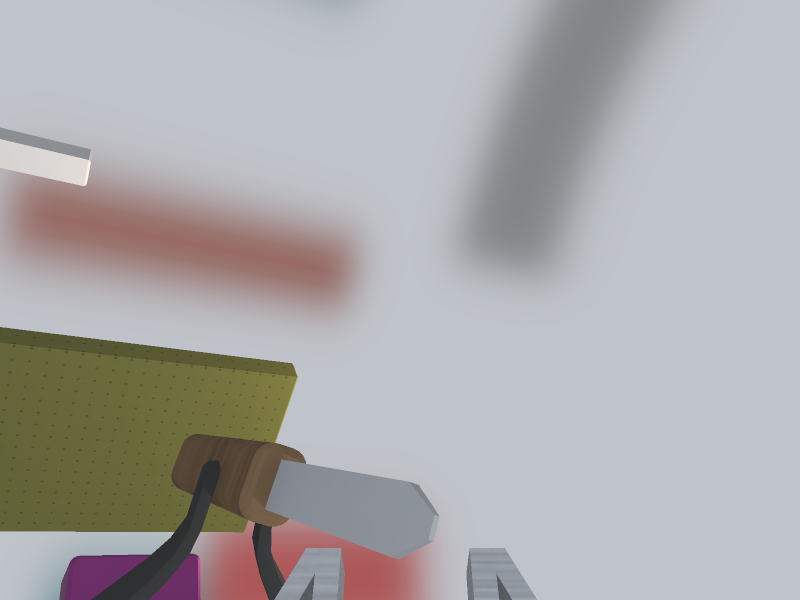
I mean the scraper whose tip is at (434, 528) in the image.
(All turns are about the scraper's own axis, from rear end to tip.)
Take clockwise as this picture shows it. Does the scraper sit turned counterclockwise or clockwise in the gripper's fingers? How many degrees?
clockwise, 14°

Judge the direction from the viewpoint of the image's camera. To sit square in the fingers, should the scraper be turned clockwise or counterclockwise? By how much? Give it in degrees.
counterclockwise, 14°

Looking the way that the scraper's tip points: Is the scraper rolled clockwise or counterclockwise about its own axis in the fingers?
counterclockwise

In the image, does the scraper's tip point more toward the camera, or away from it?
toward

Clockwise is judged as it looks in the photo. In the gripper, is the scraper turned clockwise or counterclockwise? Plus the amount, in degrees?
clockwise, 14°
